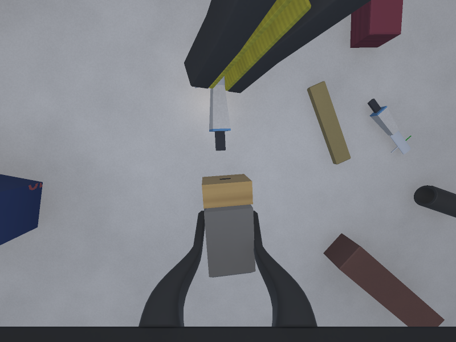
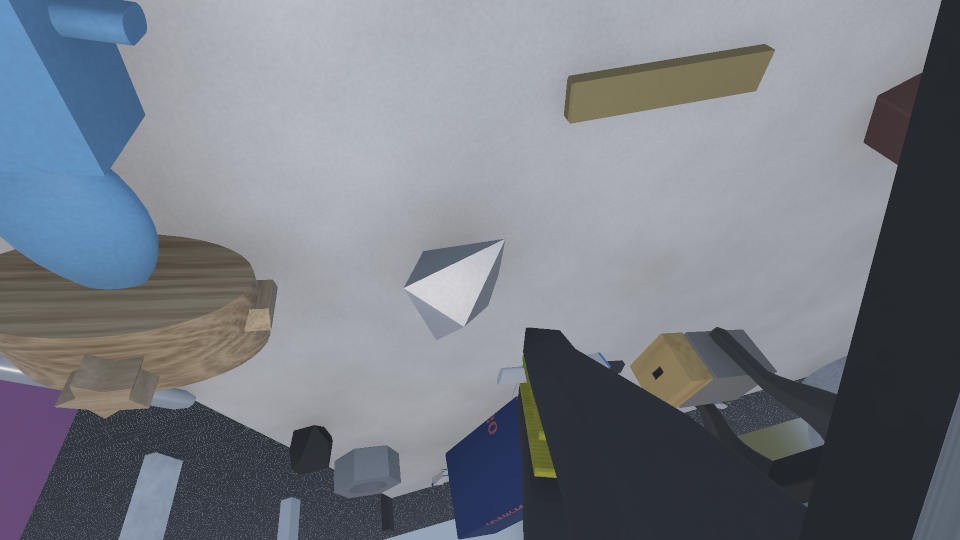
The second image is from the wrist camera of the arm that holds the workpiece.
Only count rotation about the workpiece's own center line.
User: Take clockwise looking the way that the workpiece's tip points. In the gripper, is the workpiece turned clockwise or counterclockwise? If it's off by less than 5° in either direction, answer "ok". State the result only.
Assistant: Clockwise
